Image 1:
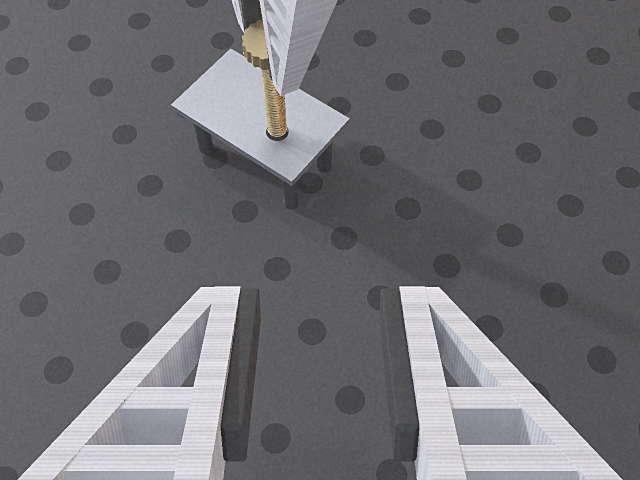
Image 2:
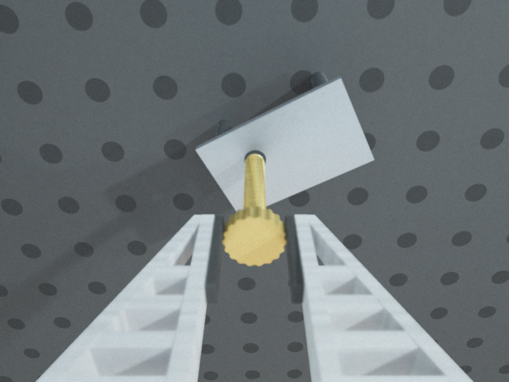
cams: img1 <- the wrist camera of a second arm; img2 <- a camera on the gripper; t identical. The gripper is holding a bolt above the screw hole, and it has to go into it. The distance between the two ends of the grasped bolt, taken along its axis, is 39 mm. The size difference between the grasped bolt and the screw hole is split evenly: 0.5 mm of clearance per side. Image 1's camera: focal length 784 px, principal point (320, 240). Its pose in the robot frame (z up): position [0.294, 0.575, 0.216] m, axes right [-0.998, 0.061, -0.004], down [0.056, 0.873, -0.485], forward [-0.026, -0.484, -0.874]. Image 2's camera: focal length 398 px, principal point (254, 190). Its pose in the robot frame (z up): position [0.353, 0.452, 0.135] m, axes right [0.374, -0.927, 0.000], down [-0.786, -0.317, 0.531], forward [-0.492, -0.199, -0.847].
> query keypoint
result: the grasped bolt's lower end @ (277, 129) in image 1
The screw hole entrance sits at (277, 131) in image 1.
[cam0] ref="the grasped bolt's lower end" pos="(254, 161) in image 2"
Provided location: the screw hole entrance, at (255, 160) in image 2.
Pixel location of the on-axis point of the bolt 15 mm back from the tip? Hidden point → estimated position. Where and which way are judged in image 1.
(274, 97)

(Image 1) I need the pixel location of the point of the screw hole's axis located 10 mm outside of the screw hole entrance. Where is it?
(275, 111)

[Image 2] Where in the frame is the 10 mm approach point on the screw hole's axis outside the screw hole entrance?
(255, 176)

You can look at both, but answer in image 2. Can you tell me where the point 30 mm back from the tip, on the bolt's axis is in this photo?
(254, 219)

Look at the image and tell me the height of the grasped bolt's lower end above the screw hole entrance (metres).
0.0012 m

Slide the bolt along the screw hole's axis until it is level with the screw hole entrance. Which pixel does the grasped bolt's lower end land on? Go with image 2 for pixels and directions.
(254, 160)

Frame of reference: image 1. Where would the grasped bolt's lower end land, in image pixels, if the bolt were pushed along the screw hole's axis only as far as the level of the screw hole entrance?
(277, 131)

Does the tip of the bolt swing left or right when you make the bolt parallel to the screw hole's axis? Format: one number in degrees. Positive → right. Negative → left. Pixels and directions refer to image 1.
0

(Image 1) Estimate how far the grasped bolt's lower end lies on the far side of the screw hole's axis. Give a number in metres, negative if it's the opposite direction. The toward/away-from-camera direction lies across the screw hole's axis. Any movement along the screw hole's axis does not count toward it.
-0.0001

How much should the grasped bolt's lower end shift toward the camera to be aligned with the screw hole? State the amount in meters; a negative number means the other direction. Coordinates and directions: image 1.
-0.0001

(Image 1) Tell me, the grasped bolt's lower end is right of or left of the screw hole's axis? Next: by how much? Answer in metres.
0.0000 m

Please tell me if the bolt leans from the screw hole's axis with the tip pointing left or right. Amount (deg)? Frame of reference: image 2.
0°
